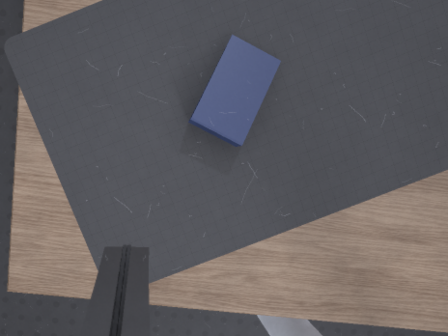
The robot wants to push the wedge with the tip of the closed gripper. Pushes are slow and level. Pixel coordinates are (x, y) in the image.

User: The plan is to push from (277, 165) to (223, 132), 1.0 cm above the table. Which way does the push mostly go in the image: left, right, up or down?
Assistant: left

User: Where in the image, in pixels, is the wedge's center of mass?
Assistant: (230, 101)

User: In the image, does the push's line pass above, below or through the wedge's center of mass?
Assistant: Below it

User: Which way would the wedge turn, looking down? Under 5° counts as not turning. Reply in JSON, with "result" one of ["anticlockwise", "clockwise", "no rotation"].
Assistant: {"result": "clockwise"}
